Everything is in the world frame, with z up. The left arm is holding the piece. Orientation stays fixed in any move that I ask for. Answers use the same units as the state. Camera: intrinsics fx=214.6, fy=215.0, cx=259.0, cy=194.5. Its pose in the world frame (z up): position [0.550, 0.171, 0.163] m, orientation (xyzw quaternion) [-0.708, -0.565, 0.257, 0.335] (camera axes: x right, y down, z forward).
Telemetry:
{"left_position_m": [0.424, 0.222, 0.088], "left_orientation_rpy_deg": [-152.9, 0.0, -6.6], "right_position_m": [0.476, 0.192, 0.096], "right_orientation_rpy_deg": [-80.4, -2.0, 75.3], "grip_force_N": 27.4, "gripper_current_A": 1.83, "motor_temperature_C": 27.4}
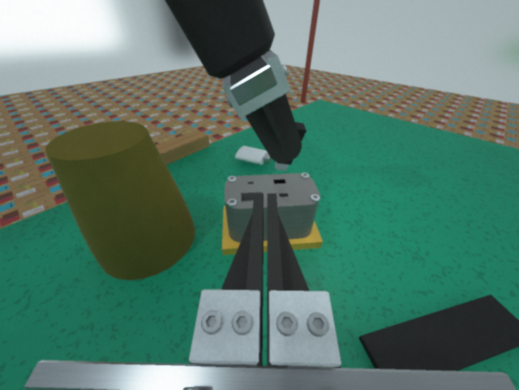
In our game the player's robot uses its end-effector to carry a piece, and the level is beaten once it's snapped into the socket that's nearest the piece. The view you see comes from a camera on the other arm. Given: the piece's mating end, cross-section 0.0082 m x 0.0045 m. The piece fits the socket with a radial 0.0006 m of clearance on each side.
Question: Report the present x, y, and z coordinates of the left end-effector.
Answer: [0.424, 0.222, 0.088]

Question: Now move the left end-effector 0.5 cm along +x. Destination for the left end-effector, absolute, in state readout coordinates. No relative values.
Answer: [0.429, 0.222, 0.088]
